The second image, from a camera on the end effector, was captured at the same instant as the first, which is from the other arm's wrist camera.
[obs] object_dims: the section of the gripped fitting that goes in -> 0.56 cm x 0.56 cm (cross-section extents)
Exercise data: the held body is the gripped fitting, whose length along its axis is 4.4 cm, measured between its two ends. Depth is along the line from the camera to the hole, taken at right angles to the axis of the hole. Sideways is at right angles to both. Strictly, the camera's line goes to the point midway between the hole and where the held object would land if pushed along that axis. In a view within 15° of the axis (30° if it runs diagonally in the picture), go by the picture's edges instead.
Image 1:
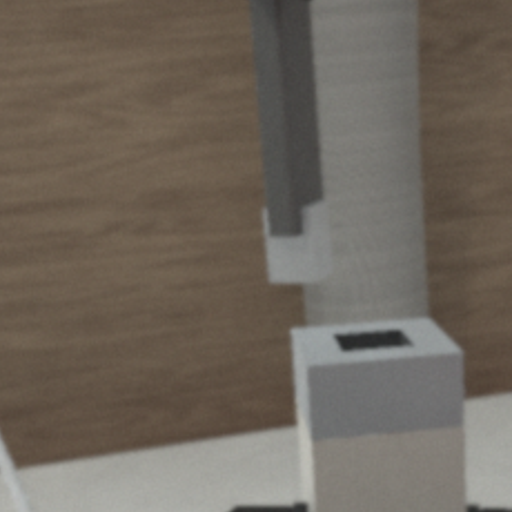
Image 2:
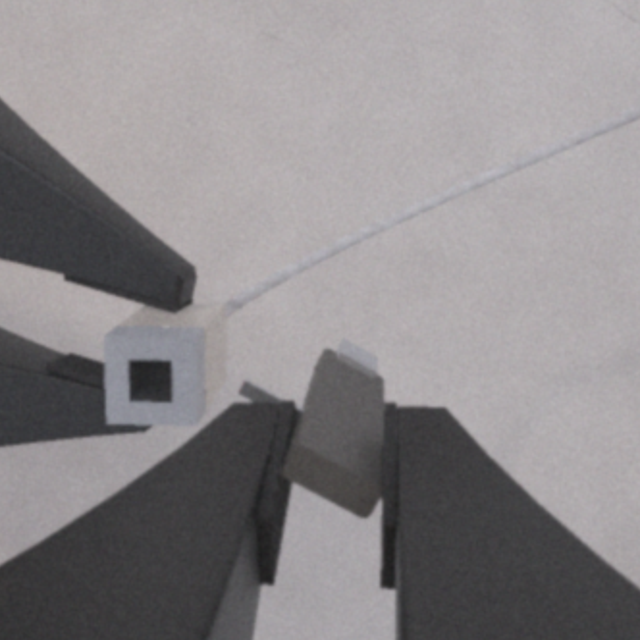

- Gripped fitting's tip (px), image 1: (301, 278)
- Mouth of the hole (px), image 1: (372, 340)
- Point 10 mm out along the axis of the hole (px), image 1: (367, 228)
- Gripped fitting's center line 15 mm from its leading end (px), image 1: (291, 145)
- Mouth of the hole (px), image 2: (150, 381)
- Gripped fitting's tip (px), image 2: (351, 363)
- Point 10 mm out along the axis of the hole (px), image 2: (130, 402)
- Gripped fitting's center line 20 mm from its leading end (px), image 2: (344, 406)
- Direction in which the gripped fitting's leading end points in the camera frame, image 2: [0.04, -0.15, 0.99]
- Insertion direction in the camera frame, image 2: [0.04, -0.17, 0.98]
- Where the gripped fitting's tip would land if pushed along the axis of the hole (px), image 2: (351, 362)
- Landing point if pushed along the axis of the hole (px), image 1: (301, 282)

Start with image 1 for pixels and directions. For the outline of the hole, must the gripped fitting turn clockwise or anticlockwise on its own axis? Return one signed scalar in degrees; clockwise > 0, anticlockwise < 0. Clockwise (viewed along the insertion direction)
-28

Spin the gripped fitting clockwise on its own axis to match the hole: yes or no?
No

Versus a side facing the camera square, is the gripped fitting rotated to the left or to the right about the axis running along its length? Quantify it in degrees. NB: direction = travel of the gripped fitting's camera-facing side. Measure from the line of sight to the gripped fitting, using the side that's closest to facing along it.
Left, 23°

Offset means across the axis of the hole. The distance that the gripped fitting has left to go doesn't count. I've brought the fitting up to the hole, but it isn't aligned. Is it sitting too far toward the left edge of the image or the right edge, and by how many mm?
The left edge, 7 mm

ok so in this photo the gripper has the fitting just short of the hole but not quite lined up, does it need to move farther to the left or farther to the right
farther to the right

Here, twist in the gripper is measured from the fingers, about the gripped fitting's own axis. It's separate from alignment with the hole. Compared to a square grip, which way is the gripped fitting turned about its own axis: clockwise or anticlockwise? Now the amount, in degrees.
Clockwise, 28°

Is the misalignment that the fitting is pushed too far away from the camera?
Yes

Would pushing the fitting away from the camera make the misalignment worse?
Yes

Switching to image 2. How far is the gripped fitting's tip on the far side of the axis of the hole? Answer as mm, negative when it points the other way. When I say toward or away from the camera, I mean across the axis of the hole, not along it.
-17
